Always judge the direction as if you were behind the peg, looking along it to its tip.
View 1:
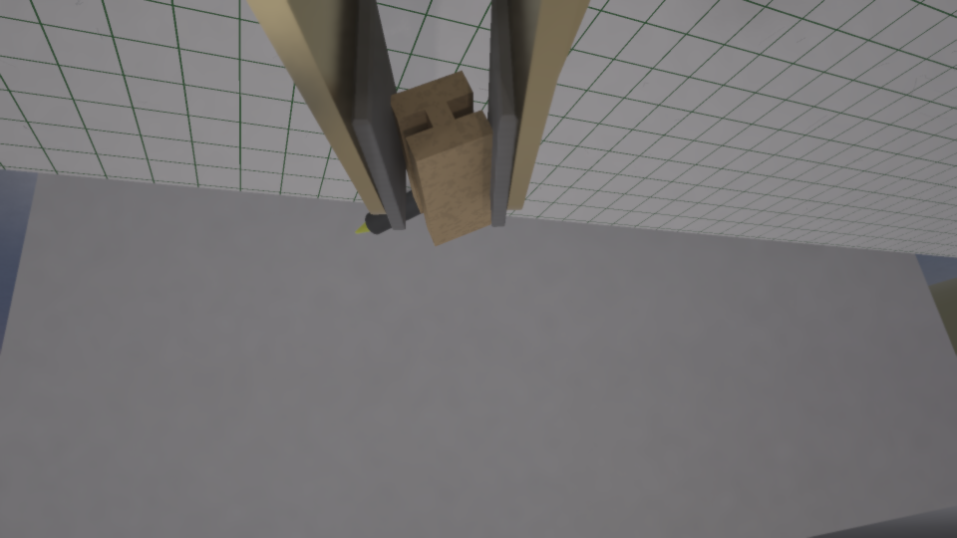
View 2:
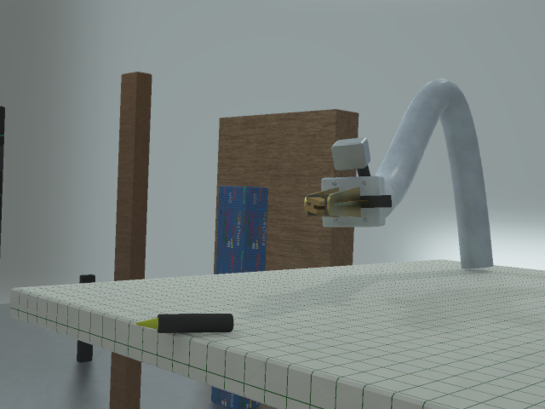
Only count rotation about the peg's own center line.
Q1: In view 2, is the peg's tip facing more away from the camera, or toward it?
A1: toward
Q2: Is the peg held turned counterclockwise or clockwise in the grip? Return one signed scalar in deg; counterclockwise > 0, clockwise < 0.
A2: 21
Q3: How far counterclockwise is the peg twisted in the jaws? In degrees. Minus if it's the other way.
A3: 21
